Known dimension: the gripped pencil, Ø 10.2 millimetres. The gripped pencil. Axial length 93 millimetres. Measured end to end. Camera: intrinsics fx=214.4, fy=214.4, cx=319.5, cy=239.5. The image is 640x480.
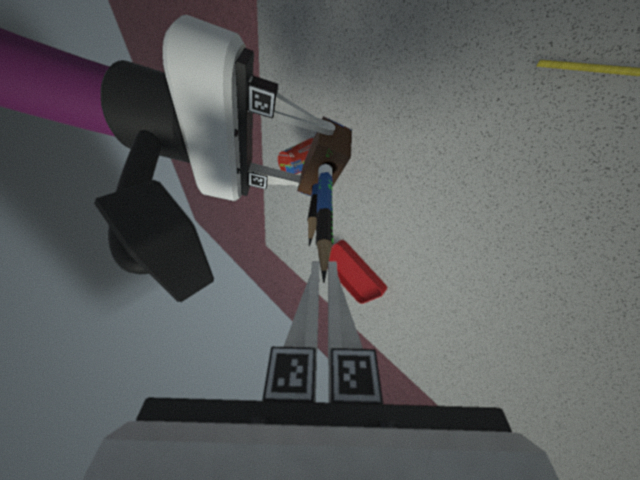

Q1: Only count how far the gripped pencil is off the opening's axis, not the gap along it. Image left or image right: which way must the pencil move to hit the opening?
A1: Image right
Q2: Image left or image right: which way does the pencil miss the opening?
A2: Image left
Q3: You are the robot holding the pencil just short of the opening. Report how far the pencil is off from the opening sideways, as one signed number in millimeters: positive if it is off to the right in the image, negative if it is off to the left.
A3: -3.0 mm
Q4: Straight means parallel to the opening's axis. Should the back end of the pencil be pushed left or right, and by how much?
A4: Left, 4°
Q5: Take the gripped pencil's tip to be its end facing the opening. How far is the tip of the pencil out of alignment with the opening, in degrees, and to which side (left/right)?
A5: 4 degrees, left
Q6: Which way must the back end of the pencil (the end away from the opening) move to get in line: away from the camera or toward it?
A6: Away from the camera
